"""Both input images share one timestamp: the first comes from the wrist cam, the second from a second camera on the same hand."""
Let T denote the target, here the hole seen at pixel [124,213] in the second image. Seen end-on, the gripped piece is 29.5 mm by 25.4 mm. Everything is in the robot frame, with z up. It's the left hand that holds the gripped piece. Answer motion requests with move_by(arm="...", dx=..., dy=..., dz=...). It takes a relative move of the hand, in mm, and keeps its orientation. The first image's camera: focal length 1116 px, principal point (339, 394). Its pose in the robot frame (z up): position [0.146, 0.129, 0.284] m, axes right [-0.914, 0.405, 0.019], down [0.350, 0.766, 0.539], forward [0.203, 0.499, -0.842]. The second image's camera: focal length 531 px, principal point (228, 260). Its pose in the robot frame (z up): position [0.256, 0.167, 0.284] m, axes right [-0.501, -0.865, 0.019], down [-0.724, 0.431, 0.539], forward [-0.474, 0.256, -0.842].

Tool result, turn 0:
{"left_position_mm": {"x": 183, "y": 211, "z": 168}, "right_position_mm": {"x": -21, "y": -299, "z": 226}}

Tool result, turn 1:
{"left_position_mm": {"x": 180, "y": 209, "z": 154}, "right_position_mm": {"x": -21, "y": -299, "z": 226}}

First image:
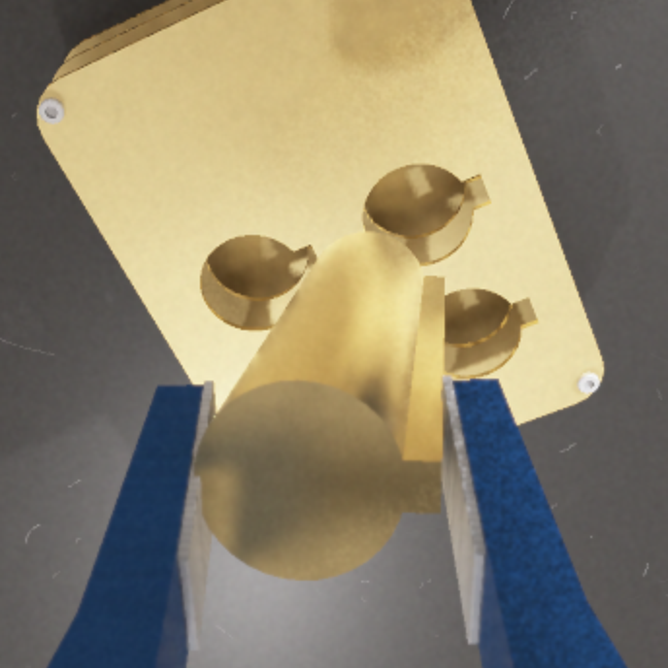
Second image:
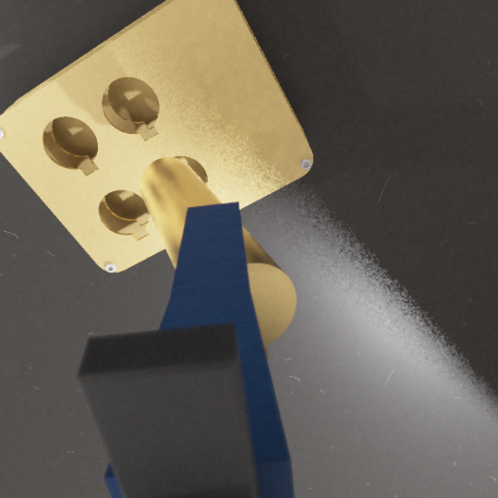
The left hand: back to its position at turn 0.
move_by(arm="left", dx=3, dy=2, dz=14)

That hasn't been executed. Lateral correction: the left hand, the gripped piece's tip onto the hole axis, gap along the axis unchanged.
move_by(arm="left", dx=-13, dy=40, dz=0)

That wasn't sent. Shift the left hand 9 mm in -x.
move_by(arm="left", dx=-9, dy=0, dz=0)
